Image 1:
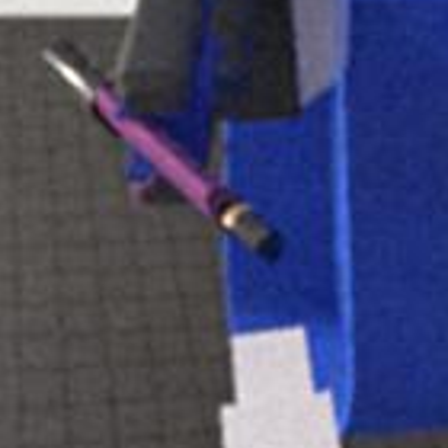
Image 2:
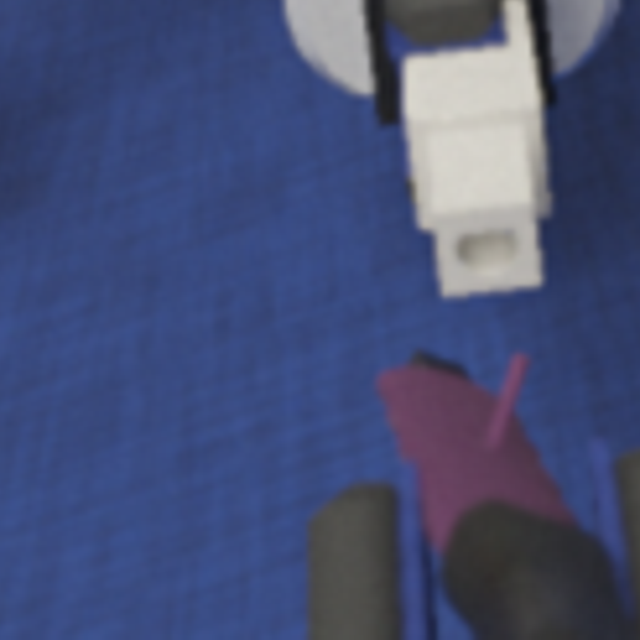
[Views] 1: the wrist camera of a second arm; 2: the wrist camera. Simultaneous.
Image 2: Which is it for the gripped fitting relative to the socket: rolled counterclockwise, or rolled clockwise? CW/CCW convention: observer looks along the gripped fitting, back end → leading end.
Clockwise

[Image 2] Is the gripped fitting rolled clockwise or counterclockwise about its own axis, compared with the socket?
Clockwise

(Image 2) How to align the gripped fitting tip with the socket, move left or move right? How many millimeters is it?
Right, 4.5 mm

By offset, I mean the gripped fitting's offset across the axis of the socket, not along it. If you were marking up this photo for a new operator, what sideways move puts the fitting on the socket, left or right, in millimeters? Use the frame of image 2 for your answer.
Right, 4.5 mm

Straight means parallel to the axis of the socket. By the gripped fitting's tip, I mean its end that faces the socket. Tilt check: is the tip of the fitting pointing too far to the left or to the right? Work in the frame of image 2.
left

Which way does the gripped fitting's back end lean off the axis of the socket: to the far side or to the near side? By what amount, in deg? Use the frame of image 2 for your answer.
Near side, 28.5 degrees

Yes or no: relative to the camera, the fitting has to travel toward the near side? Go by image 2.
Yes

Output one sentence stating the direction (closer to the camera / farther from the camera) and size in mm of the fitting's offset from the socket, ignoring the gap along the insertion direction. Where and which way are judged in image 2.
The fitting is 1.5 mm farther from the camera.
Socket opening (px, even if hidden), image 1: [270, 357]
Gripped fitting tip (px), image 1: [269, 250]
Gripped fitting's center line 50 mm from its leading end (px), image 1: [81, 76]
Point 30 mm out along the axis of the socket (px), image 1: [246, 158]
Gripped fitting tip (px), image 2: [434, 374]
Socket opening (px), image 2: [487, 249]
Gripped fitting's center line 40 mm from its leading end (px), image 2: [534, 589]
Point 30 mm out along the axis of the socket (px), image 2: [521, 600]
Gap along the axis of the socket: 10.2 mm
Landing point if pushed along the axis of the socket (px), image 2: [428, 270]
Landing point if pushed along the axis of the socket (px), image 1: [279, 325]
